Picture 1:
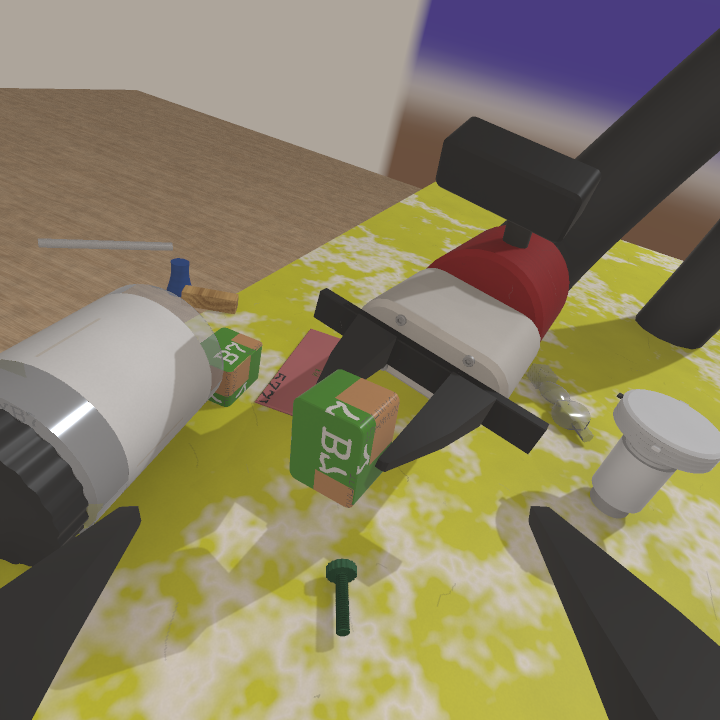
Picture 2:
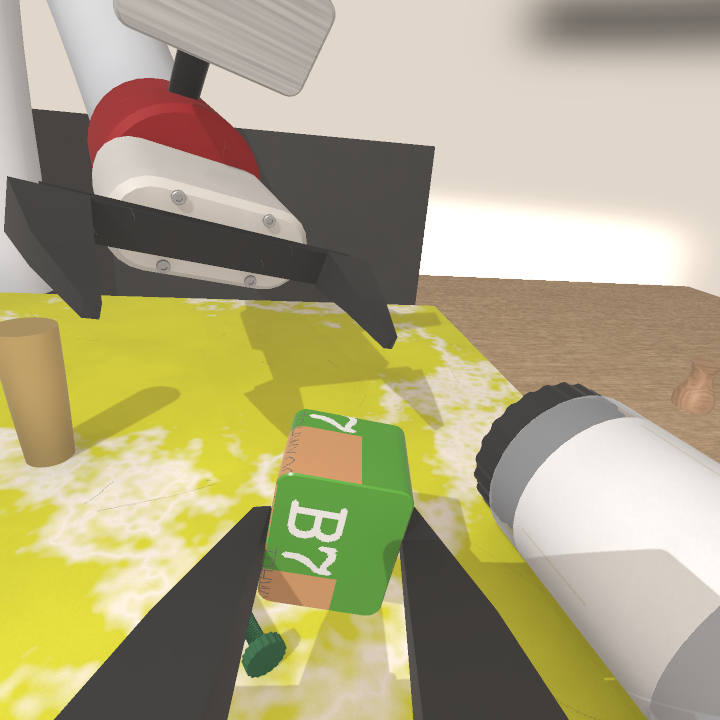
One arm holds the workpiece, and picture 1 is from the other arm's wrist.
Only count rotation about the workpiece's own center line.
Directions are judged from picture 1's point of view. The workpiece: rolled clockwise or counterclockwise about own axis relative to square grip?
counterclockwise
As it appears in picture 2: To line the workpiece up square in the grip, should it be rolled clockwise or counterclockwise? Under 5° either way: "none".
counterclockwise
